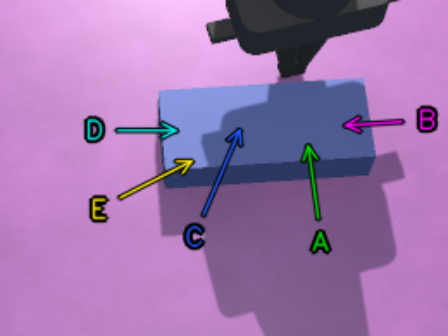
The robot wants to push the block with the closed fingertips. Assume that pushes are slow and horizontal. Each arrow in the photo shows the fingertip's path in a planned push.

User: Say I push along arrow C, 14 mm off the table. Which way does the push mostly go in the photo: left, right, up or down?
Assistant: up

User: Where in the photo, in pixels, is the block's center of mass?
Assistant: (264, 133)

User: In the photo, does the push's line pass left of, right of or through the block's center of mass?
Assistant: Left of it

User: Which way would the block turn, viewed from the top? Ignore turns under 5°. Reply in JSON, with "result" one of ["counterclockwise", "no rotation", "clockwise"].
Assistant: {"result": "clockwise"}
